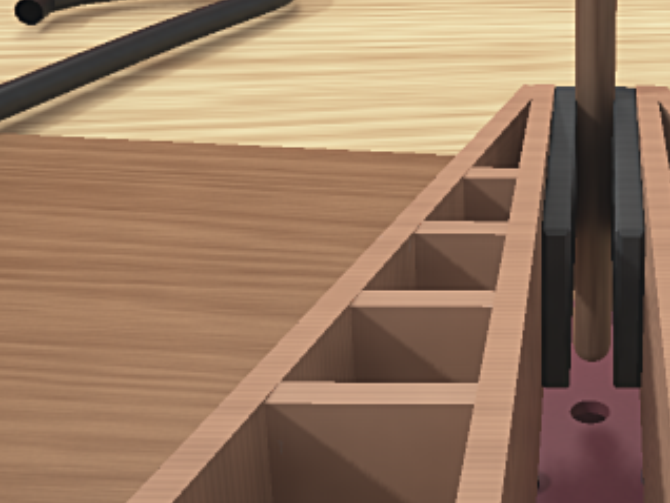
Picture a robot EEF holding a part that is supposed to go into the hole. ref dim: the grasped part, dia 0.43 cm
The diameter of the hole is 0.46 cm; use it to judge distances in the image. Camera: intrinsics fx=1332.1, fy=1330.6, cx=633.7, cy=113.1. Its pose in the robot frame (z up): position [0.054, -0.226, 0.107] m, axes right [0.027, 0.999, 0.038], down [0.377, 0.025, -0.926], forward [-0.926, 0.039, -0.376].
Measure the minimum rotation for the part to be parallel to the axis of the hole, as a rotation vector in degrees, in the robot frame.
[-1, 1, 0]
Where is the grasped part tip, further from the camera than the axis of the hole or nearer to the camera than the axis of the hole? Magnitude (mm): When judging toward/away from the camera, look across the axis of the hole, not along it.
Further, 0.1 mm
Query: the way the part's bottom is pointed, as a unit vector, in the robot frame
[0.02, 0.02, -1.00]
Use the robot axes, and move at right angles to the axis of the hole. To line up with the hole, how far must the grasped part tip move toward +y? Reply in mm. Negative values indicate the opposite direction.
0.0
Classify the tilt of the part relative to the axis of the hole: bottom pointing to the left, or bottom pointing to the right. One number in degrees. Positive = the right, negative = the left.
1
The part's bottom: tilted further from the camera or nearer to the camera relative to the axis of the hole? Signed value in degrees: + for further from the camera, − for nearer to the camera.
-1
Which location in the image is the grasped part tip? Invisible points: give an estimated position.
(592, 359)
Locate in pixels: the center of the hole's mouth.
(590, 411)
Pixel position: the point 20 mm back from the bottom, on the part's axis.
(593, 199)
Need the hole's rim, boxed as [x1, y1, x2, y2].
[570, 400, 609, 423]
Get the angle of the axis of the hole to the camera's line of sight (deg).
55°
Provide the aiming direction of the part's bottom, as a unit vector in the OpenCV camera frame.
[-0.02, 0.93, 0.35]
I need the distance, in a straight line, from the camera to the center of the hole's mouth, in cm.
15.9 cm
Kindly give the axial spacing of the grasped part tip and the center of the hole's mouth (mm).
7.1 mm
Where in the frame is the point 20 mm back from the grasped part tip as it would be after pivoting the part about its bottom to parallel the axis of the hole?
(596, 201)
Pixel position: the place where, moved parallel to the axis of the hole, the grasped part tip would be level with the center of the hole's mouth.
(590, 411)
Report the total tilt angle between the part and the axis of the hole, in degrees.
2°
